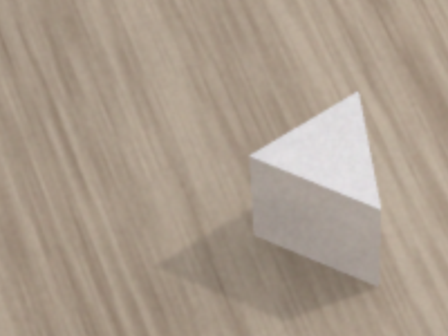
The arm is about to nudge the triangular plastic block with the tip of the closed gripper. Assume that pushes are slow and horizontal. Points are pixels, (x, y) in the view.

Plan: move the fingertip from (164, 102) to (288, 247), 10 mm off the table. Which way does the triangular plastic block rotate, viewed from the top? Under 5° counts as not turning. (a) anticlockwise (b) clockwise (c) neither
a
